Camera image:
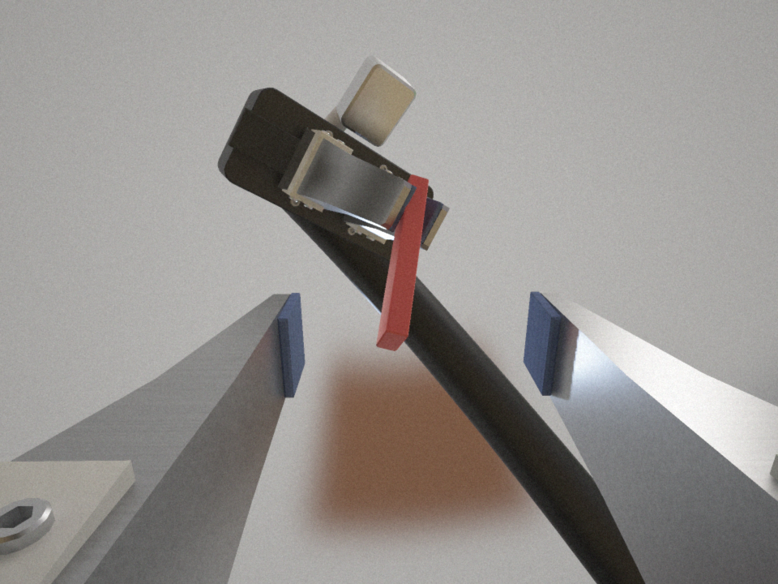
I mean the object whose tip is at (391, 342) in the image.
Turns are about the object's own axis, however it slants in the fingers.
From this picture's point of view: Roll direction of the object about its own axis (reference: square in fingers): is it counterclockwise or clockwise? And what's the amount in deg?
Counterclockwise, 22.9°

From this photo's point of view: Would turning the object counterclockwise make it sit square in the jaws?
No

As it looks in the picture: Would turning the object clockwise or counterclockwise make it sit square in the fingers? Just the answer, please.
Clockwise
